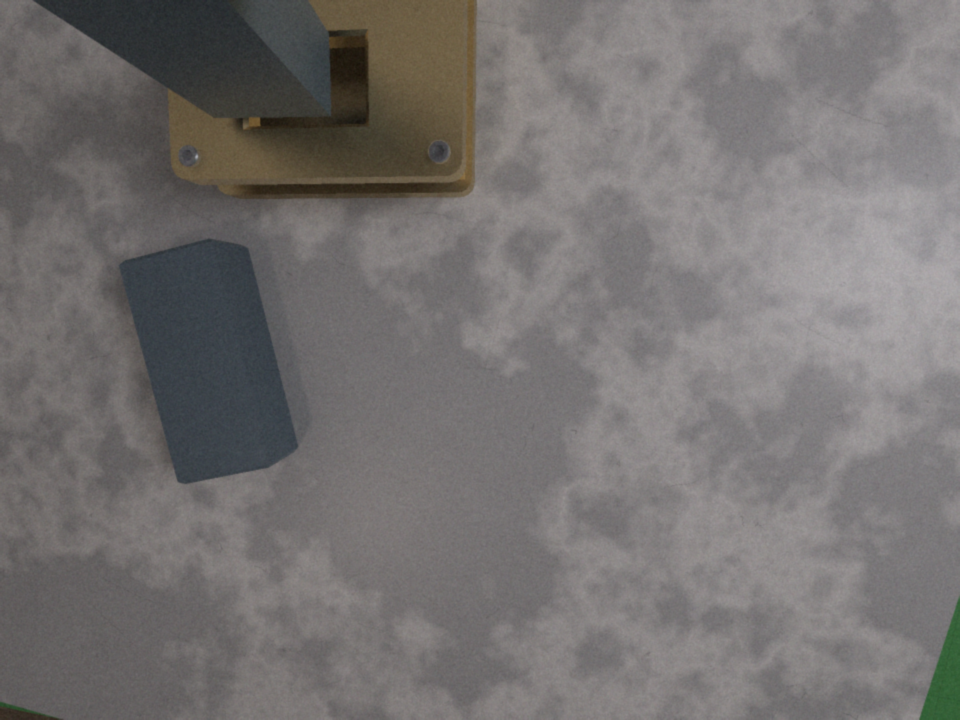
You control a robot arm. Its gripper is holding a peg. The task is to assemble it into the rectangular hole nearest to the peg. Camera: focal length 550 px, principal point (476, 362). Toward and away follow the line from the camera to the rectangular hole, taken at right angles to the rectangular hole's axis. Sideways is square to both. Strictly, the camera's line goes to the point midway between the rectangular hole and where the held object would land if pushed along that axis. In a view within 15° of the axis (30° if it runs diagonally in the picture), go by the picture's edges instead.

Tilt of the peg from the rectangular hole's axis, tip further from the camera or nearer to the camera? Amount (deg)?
Further, 3°
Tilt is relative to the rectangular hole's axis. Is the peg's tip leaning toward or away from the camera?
It's leaning away from the camera.
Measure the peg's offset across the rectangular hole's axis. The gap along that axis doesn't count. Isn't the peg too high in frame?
No
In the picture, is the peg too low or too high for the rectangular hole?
It's too low in the picture.
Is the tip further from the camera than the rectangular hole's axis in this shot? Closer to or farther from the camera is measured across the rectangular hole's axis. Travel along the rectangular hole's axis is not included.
Yes
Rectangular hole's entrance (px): (304, 80)
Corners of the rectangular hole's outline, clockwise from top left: (244, 38), (364, 33), (364, 122), (246, 125)
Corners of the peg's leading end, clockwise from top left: (217, 43), (325, 41), (327, 113), (221, 114)
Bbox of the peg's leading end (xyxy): [217, 41, 327, 114]
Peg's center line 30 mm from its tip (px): (208, 13)
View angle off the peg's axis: 29°
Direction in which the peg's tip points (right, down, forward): [0.04, -0.11, 0.99]
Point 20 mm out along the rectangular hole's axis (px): (264, 41)
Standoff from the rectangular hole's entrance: 0.0022 m
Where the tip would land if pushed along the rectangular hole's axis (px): (277, 81)
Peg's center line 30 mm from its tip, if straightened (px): (197, 13)
